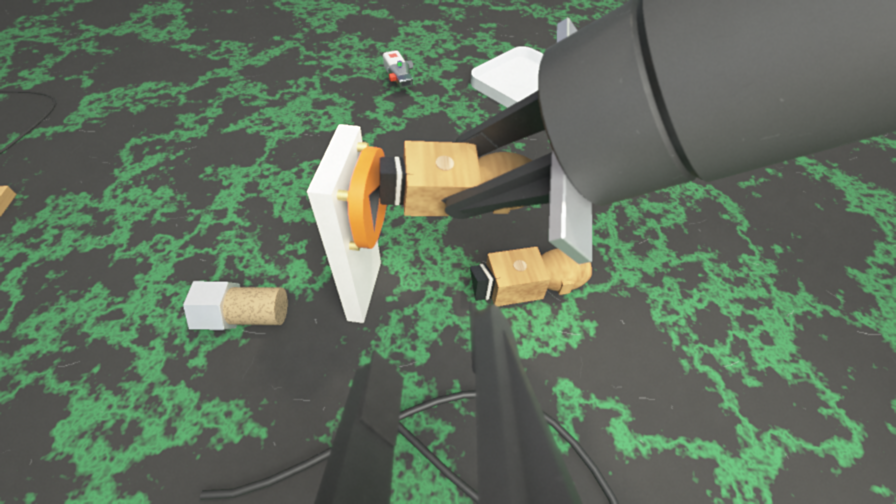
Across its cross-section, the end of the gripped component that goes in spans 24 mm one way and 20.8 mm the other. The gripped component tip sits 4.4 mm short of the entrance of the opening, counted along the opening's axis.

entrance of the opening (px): [375, 203]
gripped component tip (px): [379, 178]
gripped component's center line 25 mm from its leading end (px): [431, 179]
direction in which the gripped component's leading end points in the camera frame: [-0.98, 0.01, -0.17]
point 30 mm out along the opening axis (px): [432, 210]
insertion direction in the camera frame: [-0.99, -0.12, 0.06]
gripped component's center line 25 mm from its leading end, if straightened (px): [431, 184]
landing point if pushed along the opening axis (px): [370, 177]

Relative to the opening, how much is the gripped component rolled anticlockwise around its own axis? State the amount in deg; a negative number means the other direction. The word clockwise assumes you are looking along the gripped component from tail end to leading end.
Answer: 8

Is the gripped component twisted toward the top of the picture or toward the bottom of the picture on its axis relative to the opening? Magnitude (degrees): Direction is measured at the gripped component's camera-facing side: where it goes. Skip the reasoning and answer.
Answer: 8° down

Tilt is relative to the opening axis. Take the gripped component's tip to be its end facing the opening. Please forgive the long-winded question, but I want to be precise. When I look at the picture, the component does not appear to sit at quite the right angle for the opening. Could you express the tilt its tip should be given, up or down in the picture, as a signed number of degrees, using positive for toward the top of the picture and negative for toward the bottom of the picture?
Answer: +6°

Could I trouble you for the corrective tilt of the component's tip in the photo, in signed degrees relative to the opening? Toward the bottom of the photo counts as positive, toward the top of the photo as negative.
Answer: -6°

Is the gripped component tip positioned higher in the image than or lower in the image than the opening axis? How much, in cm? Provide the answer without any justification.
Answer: 1.28 cm higher

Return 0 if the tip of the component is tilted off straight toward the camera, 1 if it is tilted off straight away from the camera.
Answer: 0

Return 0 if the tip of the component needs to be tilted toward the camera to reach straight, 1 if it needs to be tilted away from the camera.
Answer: 1

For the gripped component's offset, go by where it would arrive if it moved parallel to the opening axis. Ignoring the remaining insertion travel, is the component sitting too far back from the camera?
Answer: No.
